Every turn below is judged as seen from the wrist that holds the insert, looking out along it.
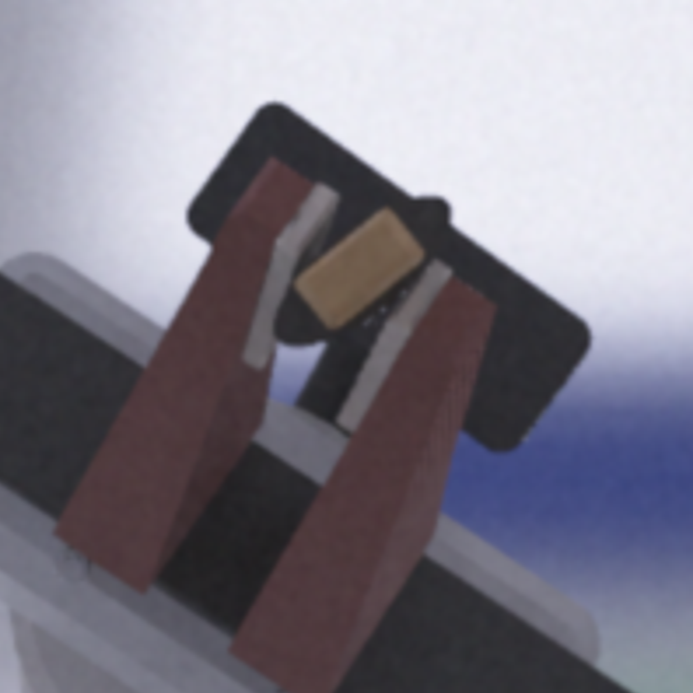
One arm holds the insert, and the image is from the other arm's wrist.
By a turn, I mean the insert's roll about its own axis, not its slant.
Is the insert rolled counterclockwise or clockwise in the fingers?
counterclockwise
